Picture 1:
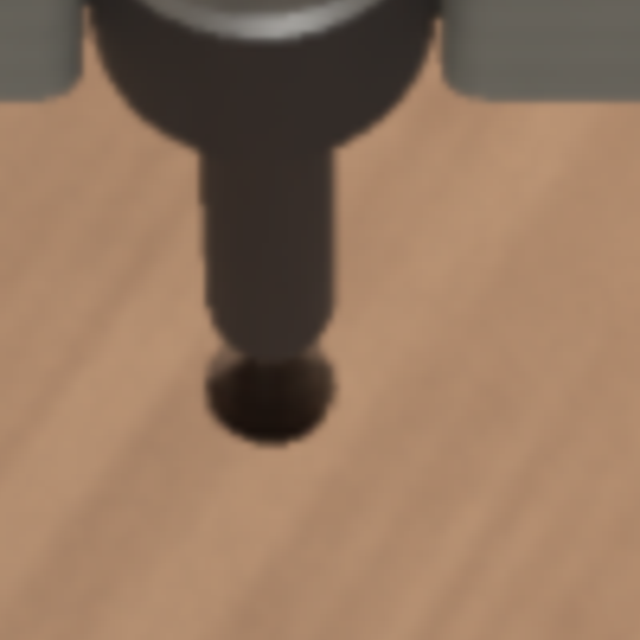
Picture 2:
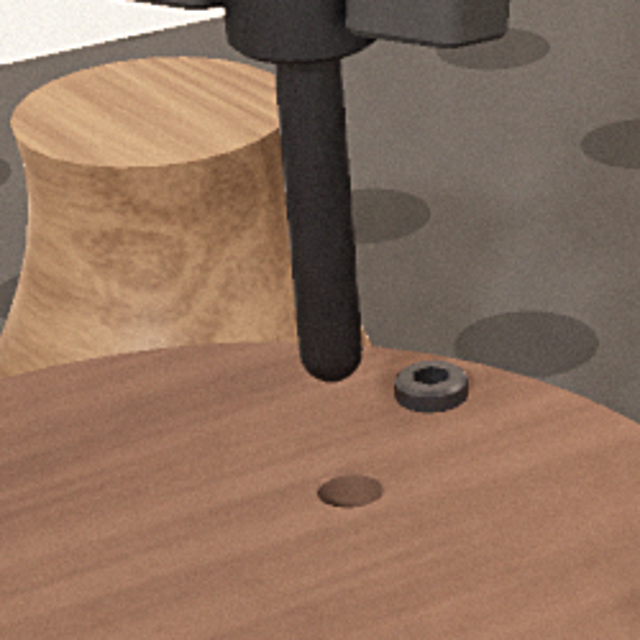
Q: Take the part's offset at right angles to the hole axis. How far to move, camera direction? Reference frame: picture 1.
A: 1.5 mm away from the camera.
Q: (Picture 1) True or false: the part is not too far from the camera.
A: True
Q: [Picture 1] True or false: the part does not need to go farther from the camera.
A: False
